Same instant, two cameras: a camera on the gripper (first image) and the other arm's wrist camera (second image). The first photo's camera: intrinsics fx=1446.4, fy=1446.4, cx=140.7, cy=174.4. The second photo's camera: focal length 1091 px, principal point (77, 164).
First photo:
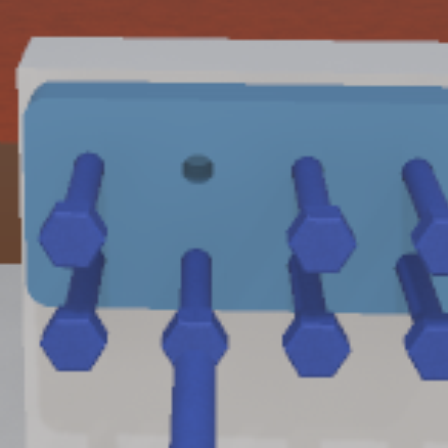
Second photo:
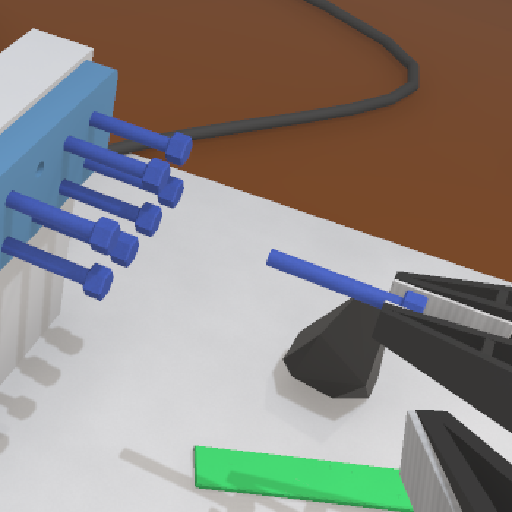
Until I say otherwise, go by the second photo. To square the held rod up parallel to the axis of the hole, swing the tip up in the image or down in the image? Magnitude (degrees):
0°

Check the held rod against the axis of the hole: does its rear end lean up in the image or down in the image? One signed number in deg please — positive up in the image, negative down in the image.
0

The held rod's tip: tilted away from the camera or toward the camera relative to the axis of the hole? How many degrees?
0°
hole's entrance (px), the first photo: (197, 169)
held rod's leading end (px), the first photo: (194, 368)
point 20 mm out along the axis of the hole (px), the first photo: (197, 211)
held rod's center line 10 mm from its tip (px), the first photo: (193, 408)
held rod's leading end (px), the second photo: (269, 256)
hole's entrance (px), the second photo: (39, 169)
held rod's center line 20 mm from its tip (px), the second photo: (337, 282)
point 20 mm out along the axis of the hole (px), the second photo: (98, 192)
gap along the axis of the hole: 73.5 mm
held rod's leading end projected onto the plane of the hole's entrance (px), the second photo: (39, 169)
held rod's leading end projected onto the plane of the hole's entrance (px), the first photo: (198, 170)

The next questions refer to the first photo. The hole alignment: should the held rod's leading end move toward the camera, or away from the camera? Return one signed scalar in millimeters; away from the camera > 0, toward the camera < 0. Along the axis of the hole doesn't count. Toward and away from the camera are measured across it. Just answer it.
-0.1
